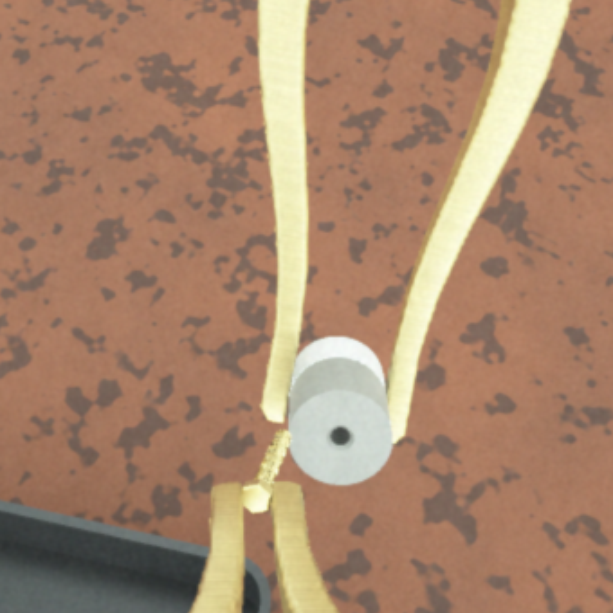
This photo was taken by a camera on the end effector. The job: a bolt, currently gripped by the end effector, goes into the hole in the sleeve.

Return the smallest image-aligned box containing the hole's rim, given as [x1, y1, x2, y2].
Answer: [330, 429, 350, 447]
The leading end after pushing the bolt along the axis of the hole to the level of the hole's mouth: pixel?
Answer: (283, 435)
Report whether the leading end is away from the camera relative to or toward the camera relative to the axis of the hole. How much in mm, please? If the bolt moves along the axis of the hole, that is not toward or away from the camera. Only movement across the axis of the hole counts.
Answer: toward, 0.4 mm
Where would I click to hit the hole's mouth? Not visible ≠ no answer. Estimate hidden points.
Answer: (340, 438)
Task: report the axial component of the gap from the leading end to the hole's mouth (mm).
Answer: 0.4 mm
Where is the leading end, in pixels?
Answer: (283, 436)
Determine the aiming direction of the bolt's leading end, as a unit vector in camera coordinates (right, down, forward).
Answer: [0.26, -0.25, 0.93]
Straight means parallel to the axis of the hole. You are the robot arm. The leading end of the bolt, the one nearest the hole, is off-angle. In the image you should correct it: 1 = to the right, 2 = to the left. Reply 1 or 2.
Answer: 2
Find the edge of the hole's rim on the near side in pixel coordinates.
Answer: (340, 429)
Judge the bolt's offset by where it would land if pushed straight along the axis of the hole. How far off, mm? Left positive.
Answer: 10.1 mm
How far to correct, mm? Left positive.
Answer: -10.1 mm
